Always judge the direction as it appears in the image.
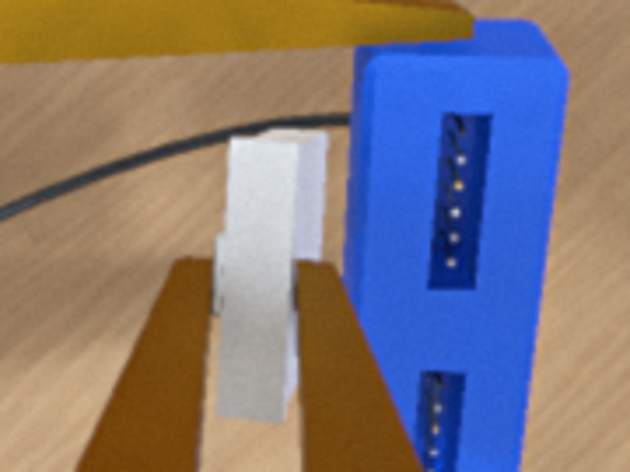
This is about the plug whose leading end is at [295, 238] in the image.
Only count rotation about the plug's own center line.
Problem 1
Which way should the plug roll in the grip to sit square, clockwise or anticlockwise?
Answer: anticlockwise
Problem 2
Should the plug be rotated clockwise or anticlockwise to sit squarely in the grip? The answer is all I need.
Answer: anticlockwise
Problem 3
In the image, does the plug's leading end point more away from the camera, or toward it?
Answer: away
